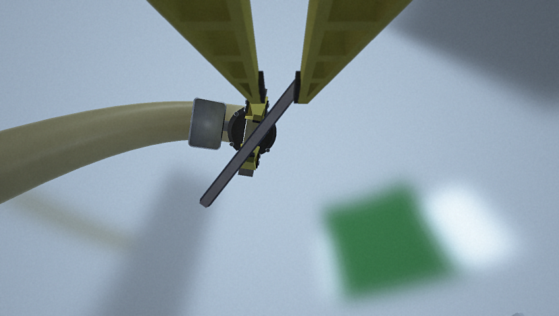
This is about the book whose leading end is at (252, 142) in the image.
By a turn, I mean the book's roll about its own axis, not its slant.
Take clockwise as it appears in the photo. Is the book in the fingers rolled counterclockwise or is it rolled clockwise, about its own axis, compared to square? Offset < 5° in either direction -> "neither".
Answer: clockwise
